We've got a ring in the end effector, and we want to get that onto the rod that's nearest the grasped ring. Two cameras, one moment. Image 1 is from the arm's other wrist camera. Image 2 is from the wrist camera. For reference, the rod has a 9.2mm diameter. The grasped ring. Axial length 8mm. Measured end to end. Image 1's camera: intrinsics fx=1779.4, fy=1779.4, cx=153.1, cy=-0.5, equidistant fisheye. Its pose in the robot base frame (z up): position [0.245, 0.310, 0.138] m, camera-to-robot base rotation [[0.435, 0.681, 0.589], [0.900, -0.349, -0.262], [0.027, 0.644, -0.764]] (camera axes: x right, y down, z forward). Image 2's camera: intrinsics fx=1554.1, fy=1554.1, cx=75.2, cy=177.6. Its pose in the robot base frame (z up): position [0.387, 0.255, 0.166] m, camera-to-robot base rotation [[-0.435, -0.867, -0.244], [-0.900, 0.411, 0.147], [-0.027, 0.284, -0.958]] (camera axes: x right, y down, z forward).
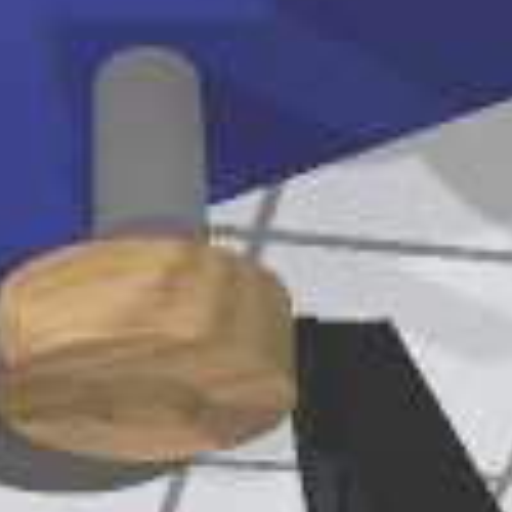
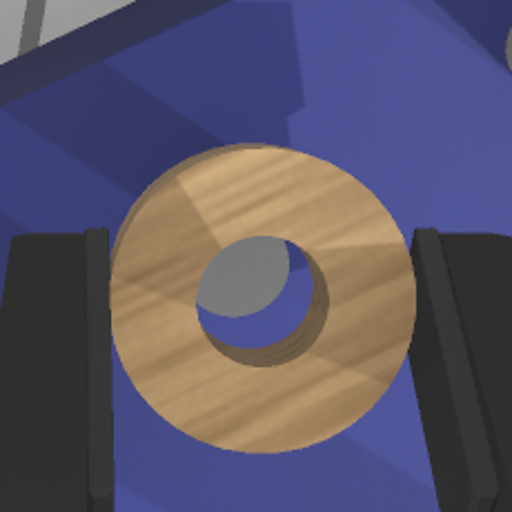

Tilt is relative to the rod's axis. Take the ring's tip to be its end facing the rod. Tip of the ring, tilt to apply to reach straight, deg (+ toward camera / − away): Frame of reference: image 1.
-13°
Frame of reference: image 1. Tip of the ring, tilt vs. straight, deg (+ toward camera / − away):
13°
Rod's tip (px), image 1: [153, 252]
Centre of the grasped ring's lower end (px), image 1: [143, 307]
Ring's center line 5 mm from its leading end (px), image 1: [143, 365]
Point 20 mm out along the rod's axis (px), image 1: [160, 455]
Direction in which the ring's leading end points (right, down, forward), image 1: [0.00, -0.80, 0.60]
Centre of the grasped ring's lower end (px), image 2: [250, 286]
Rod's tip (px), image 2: [234, 265]
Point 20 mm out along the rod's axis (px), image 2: [253, 359]
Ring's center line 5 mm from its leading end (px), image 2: [257, 295]
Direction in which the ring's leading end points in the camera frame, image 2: [0.00, -0.07, 1.00]
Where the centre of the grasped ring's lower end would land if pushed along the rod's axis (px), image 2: [245, 263]
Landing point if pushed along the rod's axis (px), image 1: [142, 254]
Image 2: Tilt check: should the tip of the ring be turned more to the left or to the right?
right
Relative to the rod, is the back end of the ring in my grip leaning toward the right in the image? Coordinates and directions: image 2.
Yes
